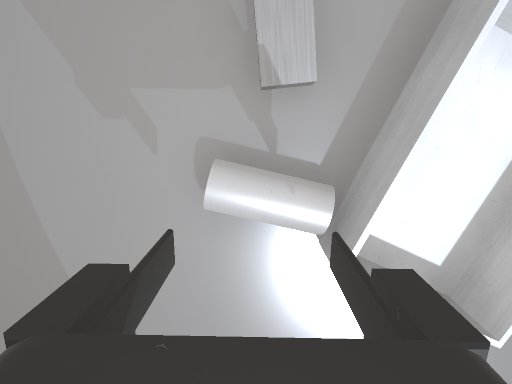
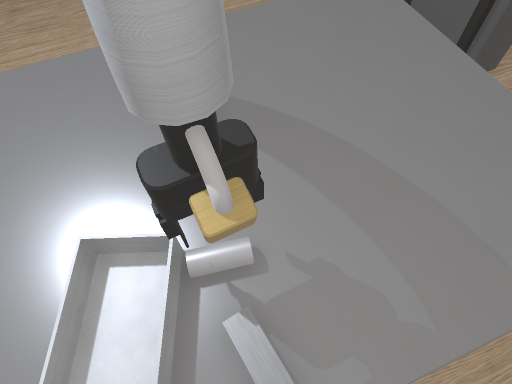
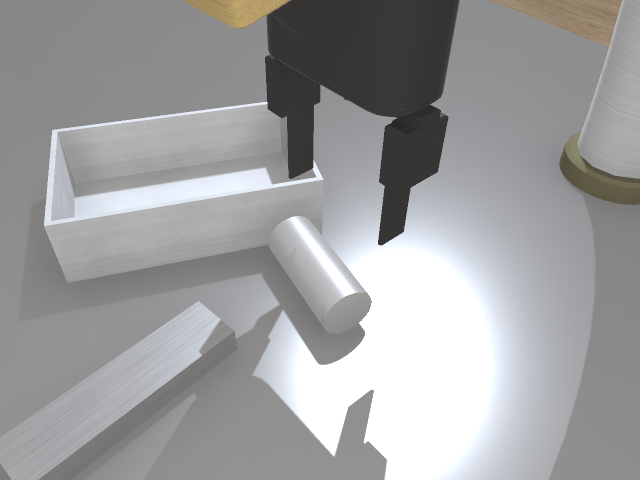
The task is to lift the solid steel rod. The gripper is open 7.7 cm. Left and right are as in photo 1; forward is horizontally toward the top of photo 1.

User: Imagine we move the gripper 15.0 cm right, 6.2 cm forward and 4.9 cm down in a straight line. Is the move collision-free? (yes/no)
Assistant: no
